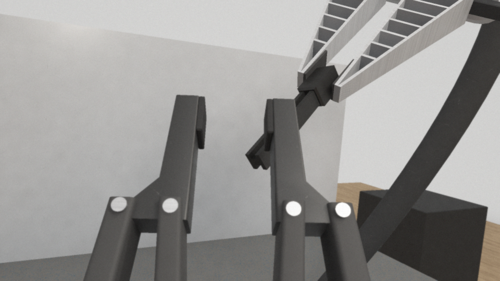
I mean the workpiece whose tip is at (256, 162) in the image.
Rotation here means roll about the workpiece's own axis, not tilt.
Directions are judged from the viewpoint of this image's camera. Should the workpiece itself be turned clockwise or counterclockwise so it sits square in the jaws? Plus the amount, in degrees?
Clockwise, 29 degrees
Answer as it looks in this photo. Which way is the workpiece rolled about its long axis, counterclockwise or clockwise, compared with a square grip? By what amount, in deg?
Counterclockwise, 29 degrees
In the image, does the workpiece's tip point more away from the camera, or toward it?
Toward
